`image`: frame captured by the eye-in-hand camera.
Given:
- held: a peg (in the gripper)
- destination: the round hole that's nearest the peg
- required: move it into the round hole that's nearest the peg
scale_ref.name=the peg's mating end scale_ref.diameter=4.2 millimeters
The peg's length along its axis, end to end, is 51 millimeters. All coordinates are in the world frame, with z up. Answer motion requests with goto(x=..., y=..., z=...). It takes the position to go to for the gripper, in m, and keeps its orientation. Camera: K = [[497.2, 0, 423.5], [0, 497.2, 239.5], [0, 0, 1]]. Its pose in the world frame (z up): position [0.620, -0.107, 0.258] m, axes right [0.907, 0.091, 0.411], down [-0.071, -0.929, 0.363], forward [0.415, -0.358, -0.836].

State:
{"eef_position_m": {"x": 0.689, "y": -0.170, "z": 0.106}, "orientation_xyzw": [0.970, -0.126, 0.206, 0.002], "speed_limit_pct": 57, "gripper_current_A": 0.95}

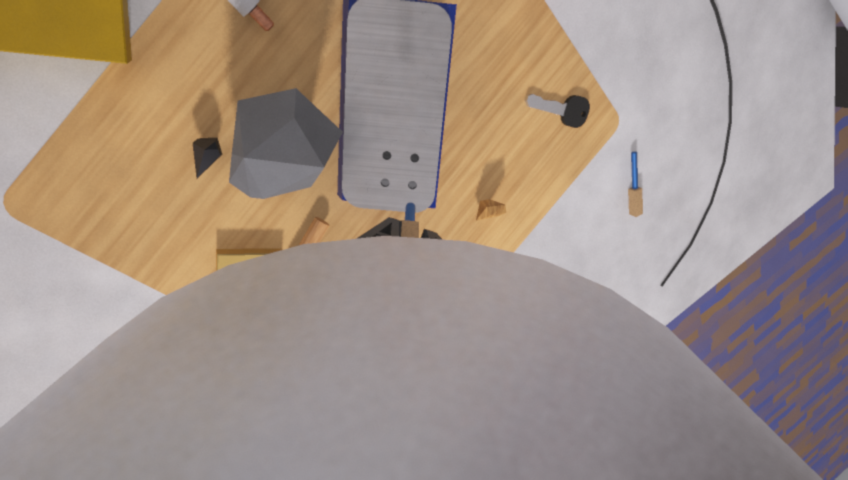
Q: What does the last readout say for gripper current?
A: 0.95 A
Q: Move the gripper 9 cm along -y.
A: goto(x=0.689, y=-0.260, z=0.106)
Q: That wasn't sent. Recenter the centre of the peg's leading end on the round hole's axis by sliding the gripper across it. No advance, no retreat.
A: goto(x=0.689, y=-0.170, z=0.106)
